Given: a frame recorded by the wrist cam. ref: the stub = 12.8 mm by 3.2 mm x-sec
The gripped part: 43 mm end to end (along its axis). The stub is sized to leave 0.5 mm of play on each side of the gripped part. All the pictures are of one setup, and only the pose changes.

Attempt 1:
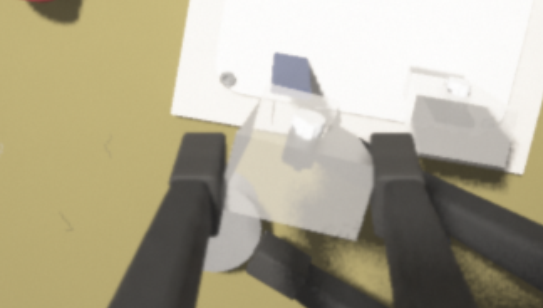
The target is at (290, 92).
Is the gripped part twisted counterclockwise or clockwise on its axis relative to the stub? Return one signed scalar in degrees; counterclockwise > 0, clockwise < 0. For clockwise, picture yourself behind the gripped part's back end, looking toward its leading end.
-3.8

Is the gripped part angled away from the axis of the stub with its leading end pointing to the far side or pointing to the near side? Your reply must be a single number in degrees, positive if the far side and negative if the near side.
-1.9

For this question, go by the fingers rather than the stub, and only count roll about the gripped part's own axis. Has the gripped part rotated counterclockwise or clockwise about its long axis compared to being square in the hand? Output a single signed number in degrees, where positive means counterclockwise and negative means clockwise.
-14.8

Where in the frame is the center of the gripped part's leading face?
(297, 109)

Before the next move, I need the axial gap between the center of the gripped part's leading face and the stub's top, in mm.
25 mm

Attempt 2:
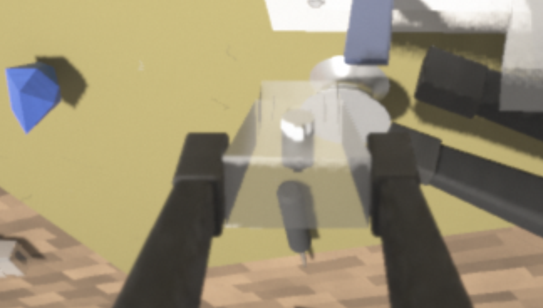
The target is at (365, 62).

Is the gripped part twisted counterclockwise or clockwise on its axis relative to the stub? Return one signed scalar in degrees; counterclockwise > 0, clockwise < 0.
-6.4

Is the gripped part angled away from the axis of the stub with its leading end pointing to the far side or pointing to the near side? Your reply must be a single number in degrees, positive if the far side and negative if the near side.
+26.7

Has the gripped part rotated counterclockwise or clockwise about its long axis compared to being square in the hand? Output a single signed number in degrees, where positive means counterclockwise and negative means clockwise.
-0.2

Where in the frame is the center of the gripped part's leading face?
(299, 98)

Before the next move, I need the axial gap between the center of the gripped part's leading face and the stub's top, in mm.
13 mm

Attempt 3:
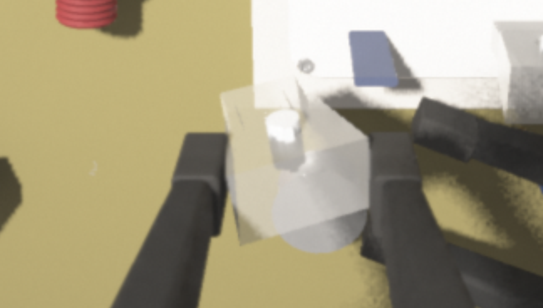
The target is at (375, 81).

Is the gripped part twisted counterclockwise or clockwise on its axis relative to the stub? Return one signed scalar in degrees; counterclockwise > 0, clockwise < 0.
+7.5

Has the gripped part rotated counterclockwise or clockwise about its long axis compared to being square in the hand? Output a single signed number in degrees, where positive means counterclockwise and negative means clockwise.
+7.5

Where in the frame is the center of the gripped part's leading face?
(260, 101)

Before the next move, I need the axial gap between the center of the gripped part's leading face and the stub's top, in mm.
15 mm

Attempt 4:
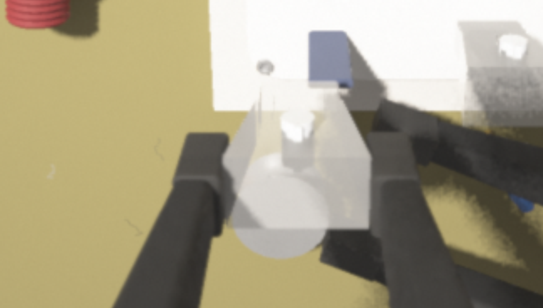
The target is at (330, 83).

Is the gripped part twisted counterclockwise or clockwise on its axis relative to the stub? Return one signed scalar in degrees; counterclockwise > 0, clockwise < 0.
0.0

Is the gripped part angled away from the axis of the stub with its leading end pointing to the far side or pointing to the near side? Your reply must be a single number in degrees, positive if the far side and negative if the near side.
0.0

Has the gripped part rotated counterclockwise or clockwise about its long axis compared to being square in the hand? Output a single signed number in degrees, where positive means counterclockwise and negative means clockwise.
0.0

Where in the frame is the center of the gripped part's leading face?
(299, 98)

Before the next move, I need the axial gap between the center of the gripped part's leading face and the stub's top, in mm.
8 mm

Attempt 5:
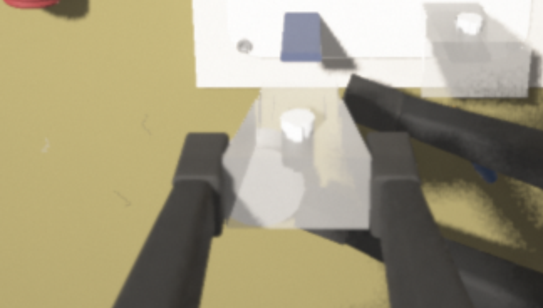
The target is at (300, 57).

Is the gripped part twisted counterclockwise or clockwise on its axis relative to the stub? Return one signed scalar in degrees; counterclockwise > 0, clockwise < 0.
0.0

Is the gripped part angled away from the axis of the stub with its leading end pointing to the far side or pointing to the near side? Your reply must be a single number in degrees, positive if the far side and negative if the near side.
0.0

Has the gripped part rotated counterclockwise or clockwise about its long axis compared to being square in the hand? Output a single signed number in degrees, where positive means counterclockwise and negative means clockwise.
0.0

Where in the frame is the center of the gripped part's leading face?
(299, 98)

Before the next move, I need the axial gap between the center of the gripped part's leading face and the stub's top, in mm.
26 mm

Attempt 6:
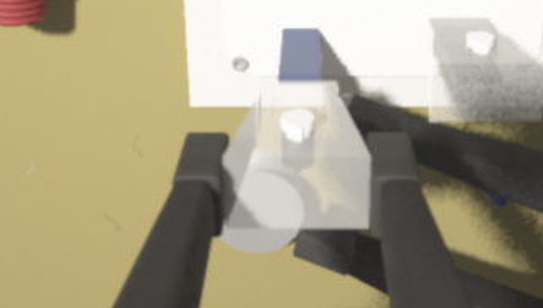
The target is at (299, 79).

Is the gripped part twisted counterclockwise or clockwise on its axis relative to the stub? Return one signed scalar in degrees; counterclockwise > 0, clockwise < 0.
0.0

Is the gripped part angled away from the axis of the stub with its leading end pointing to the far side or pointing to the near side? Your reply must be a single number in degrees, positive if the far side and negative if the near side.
0.0

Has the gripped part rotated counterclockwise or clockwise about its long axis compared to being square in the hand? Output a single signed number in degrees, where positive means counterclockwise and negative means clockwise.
0.0

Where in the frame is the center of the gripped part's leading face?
(299, 98)

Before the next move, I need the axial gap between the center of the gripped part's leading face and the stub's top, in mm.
11 mm
